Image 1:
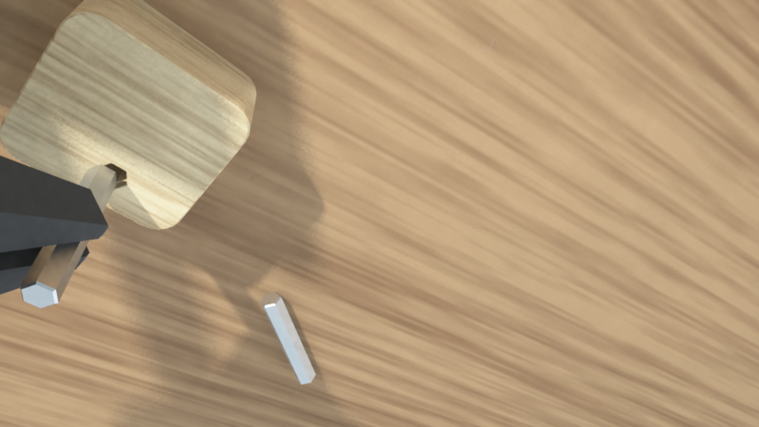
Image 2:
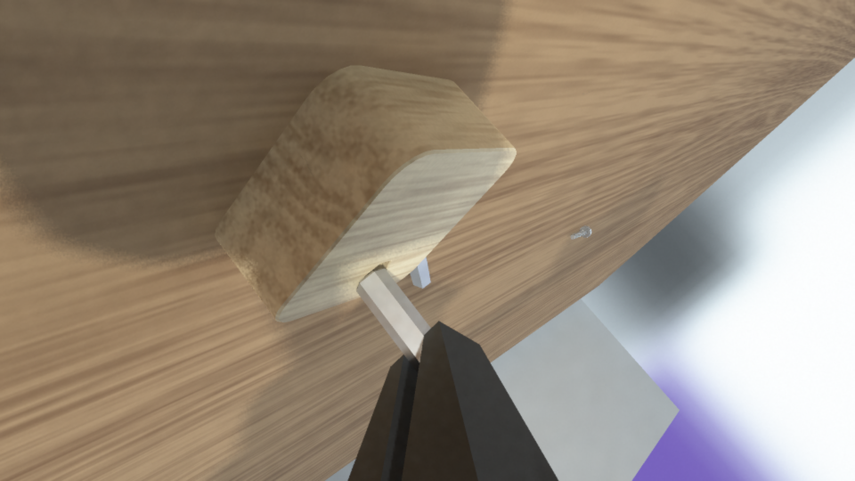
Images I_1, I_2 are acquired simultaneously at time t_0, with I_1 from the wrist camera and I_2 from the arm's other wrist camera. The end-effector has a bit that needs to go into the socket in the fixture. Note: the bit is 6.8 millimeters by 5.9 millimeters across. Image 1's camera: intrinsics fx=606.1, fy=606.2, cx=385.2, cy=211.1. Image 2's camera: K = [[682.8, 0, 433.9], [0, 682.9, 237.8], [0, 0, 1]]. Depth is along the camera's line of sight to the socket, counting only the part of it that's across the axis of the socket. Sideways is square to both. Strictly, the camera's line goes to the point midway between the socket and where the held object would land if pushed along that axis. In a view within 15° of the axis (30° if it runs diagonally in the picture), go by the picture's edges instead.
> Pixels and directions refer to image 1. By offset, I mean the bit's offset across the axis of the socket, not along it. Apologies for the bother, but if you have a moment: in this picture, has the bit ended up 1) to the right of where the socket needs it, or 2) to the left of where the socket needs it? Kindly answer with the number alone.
2
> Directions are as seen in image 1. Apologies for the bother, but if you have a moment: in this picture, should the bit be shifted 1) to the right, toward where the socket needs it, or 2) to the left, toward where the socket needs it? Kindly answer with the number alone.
1
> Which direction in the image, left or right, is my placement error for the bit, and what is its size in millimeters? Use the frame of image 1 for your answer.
Left, 2 mm
